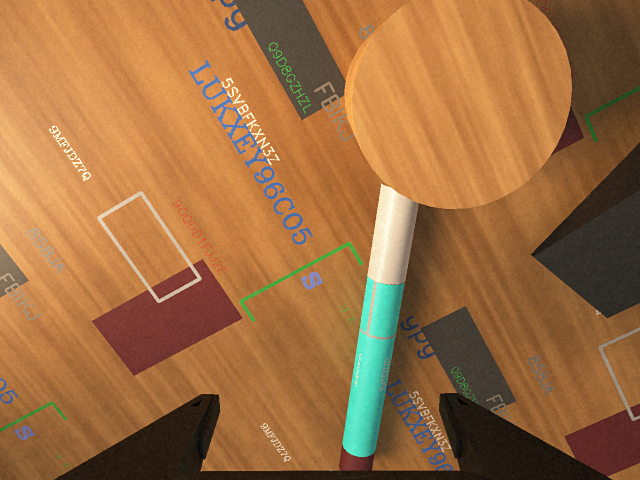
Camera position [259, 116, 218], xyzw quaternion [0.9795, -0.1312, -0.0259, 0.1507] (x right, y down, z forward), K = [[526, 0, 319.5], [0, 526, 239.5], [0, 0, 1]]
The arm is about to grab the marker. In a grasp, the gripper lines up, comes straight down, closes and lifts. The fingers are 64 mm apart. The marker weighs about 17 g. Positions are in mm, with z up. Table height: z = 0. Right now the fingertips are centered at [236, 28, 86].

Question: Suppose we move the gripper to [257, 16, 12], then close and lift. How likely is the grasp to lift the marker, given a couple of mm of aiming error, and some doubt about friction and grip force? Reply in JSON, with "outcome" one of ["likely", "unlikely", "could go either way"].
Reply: {"outcome": "could go either way"}

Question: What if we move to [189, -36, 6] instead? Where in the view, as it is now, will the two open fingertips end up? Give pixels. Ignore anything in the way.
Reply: [201, 434] and [334, 434]

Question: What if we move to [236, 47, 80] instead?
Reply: [203, 336] and [421, 334]

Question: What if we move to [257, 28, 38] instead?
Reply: [297, 314] and [469, 313]

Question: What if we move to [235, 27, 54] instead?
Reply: [236, 349] and [419, 348]

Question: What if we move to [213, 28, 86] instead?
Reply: [147, 419] and [363, 418]

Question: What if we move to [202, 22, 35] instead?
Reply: [167, 357] and [330, 356]
